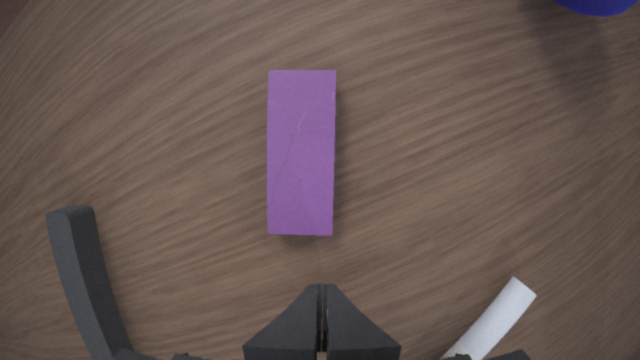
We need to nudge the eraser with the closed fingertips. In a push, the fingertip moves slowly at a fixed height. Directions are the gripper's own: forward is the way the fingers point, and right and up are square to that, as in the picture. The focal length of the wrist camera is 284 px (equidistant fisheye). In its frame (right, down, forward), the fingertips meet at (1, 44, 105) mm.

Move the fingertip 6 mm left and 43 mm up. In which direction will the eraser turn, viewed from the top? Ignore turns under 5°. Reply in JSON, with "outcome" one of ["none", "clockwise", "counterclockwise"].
{"outcome": "none"}
